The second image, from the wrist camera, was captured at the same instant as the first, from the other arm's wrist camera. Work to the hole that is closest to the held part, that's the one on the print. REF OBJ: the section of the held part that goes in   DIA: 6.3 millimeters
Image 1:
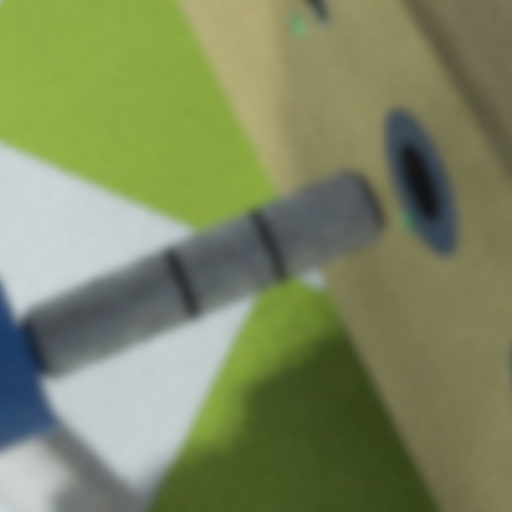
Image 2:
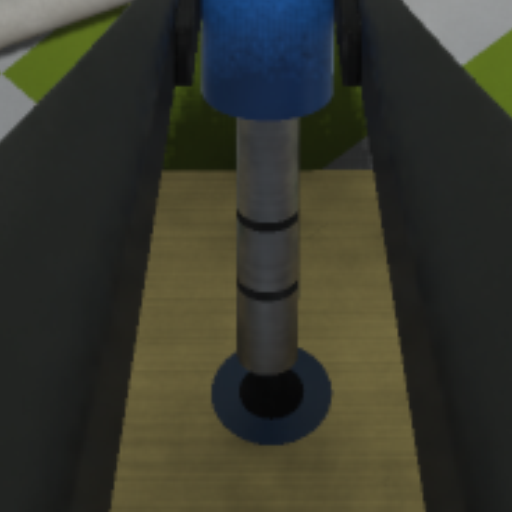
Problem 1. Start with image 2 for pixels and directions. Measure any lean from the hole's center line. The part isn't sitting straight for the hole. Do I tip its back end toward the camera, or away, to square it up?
Toward
